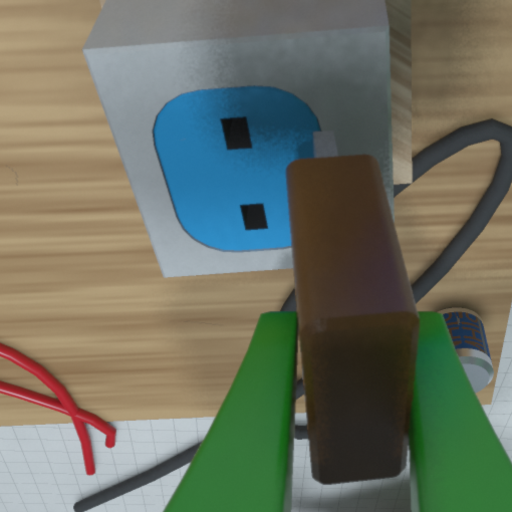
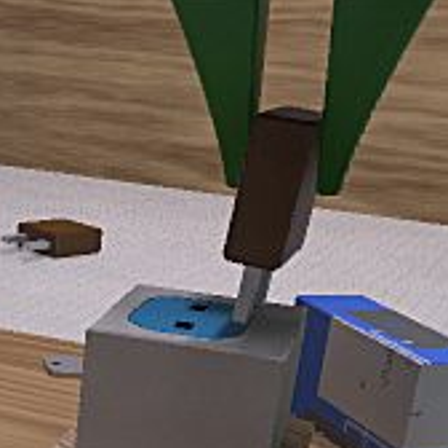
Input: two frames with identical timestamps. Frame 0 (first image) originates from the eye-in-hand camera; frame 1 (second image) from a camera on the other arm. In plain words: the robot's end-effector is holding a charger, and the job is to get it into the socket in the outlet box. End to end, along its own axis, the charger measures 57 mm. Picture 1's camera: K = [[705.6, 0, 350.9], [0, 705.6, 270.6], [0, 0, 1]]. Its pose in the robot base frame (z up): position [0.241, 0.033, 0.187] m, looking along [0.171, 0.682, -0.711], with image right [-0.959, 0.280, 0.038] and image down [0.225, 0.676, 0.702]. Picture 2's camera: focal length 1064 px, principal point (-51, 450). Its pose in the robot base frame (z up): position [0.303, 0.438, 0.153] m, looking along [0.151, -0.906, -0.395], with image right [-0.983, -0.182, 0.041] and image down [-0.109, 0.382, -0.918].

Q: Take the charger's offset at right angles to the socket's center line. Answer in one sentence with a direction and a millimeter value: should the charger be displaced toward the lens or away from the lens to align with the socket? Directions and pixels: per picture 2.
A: It should be displaced 3.7 mm away from the lens.
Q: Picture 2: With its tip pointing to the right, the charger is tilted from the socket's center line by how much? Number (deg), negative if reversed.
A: -5
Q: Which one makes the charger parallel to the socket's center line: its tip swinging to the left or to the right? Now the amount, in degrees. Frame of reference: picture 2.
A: 5 degrees right
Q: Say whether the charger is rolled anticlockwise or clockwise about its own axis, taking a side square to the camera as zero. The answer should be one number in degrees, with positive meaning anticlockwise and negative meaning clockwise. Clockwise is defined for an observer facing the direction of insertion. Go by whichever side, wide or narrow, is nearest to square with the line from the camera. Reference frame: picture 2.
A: -9
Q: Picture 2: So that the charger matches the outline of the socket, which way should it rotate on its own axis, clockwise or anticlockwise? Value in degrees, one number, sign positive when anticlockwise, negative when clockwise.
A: 4
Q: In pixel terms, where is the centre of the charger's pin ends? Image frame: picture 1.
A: (324, 188)
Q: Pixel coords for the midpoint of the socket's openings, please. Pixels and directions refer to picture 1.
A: (245, 177)
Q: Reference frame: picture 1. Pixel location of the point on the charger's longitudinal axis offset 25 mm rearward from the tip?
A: (337, 269)
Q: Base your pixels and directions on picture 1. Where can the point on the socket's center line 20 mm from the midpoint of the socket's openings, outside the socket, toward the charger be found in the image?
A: (238, 240)
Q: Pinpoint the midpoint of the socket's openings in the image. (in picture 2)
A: (191, 316)
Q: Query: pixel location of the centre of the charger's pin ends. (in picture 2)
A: (248, 313)
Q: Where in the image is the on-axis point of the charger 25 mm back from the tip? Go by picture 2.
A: (269, 229)
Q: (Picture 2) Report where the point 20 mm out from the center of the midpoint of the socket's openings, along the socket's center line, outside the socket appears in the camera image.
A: (200, 250)
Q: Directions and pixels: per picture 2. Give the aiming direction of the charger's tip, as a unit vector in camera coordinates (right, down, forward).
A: [-0.13, 0.90, 0.41]
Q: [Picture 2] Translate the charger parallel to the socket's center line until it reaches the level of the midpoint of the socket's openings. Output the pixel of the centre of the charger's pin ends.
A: (246, 325)
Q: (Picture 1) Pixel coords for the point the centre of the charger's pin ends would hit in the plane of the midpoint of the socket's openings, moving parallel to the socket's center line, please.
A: (324, 177)
